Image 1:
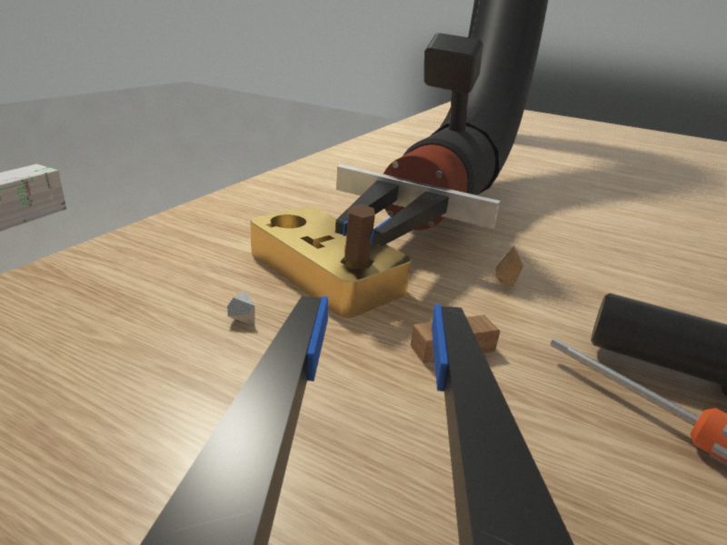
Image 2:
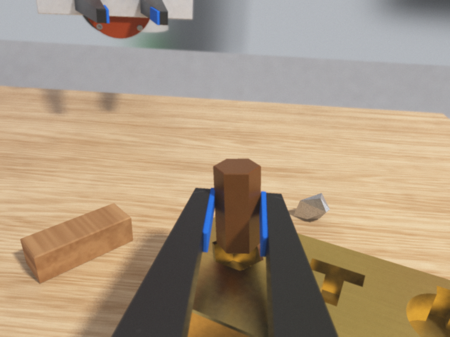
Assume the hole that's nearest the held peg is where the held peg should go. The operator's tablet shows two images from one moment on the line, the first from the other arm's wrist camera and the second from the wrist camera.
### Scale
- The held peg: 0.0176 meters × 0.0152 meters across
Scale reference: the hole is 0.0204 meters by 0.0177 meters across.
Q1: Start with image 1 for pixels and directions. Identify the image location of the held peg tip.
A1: (356,257)
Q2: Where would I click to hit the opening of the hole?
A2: (357,261)
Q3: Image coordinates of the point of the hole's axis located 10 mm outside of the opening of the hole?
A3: (358,247)
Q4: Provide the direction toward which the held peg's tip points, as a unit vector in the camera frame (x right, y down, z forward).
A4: [-0.10, 0.81, 0.58]
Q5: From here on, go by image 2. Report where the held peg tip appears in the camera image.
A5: (238,243)
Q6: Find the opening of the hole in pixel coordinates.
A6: (237,250)
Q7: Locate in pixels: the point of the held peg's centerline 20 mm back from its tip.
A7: (237,198)
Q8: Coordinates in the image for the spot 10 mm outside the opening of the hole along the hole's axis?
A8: (238,230)
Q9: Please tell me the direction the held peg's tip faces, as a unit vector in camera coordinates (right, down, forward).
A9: [0.03, 0.93, 0.38]
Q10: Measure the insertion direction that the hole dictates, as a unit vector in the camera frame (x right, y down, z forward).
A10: [-0.04, 0.88, 0.47]
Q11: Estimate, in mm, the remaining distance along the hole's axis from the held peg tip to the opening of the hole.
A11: 3.2 mm
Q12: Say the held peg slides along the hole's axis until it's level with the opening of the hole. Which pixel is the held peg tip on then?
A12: (237,249)
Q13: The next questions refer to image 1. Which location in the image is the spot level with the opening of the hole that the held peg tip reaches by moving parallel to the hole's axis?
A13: (356,262)
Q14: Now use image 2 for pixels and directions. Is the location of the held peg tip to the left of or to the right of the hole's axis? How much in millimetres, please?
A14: 0.3 mm right
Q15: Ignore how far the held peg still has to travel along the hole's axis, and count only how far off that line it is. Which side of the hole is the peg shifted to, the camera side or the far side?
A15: The far side, 1.0 mm.
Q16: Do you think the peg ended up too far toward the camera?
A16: No
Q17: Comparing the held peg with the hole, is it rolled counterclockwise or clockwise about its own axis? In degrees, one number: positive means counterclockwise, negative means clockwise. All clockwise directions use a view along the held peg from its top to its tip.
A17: 22
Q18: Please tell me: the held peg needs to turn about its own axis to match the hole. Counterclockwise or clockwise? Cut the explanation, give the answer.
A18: clockwise
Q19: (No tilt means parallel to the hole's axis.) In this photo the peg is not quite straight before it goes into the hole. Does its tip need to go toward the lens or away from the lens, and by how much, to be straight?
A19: Away from the lens, 6°
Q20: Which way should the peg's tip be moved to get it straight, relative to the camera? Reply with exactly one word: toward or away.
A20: away
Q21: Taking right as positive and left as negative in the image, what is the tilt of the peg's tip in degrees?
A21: 5°
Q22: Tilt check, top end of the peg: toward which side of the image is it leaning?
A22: Left
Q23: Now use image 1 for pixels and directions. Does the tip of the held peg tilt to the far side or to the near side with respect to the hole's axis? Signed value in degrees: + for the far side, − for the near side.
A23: 7
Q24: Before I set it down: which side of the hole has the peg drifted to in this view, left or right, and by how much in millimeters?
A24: Left, 0.7 millimeters
